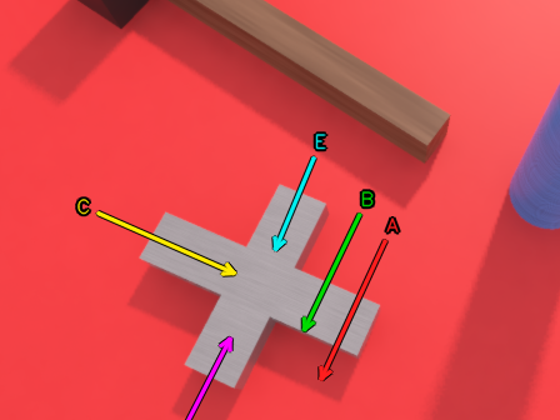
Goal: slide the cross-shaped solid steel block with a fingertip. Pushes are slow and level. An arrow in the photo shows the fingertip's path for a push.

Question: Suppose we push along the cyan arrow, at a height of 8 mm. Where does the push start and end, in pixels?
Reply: From (313, 158) to (275, 248)

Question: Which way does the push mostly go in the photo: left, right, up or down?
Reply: down

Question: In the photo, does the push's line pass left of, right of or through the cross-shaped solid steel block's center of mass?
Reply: Through it

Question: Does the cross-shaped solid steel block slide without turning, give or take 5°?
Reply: Yes.
